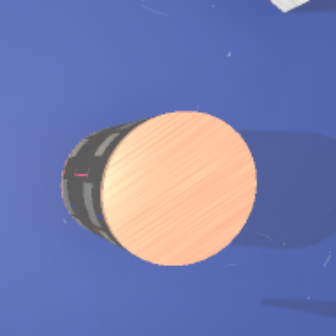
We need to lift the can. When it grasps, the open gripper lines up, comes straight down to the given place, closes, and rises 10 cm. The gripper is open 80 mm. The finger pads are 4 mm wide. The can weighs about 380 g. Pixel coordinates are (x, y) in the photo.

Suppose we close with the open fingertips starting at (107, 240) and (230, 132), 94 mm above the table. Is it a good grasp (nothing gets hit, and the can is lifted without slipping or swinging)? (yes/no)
yes
